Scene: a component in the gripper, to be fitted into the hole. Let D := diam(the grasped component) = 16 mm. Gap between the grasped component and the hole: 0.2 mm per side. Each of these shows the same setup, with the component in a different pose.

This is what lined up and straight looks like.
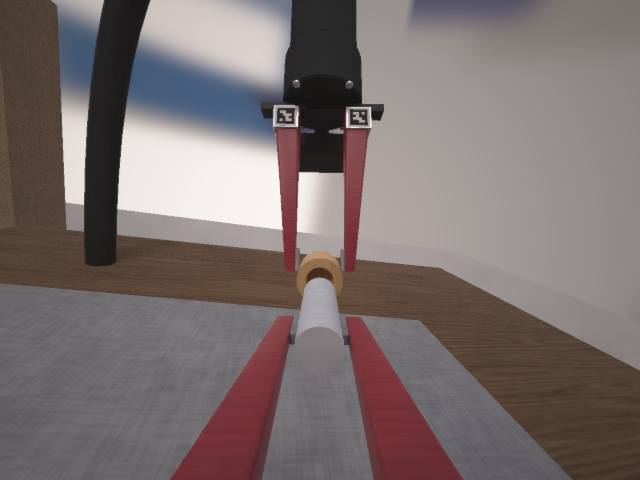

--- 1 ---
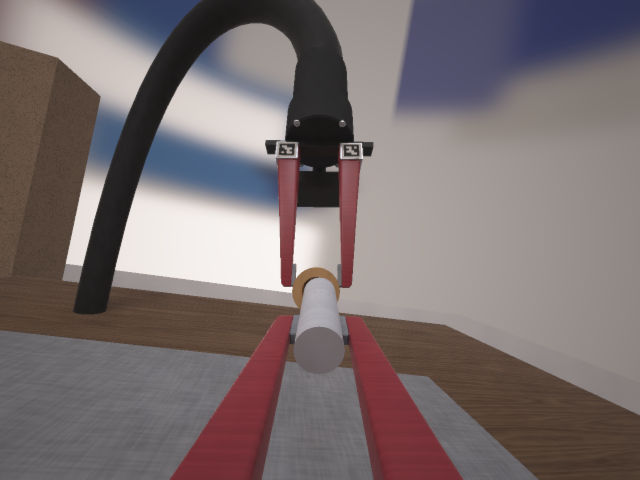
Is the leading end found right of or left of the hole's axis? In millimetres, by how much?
right, 2.1 mm
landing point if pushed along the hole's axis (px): (319, 289)

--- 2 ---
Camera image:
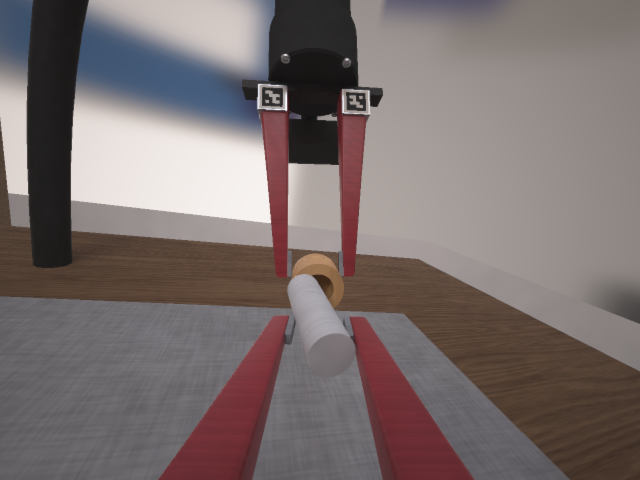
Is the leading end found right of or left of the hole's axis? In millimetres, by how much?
left, 7.4 mm
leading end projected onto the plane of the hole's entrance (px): (302, 287)

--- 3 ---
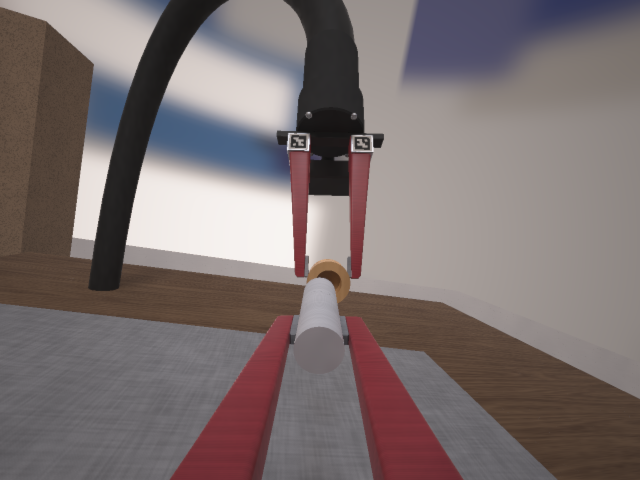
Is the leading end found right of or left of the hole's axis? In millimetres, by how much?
left, 5.4 mm
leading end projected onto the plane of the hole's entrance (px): (319, 283)

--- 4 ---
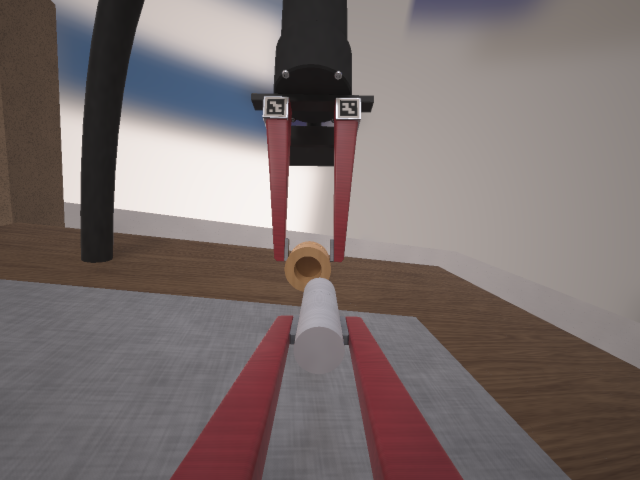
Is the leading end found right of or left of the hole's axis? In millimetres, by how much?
right, 7.6 mm
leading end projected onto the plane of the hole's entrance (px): (319, 280)

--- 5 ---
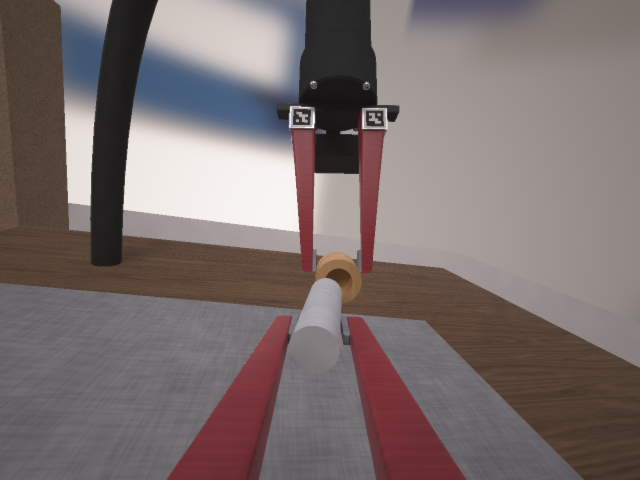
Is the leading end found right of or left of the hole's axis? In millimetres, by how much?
left, 7.6 mm
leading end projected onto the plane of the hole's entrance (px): (325, 281)

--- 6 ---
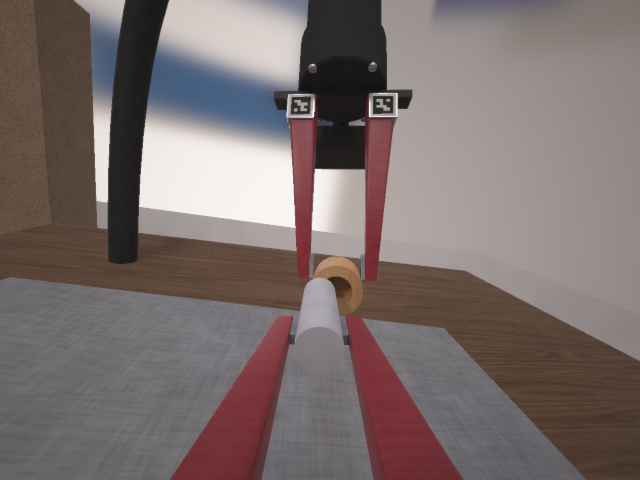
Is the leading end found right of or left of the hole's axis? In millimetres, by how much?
left, 8.4 mm
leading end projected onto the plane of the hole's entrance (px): (319, 291)

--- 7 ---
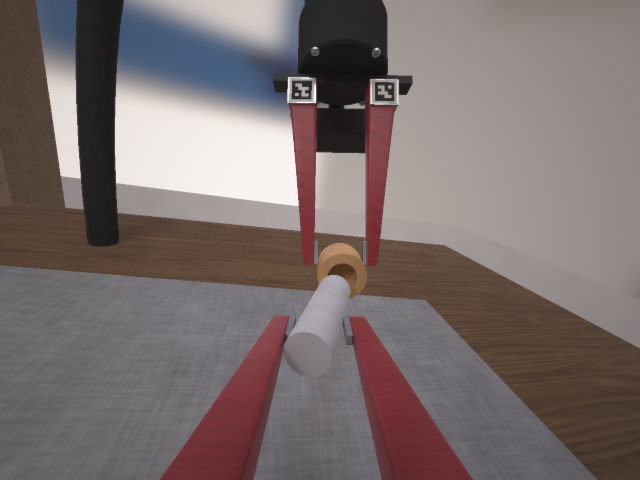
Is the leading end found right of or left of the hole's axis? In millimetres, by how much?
left, 5.0 mm
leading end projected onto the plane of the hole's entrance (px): (333, 280)
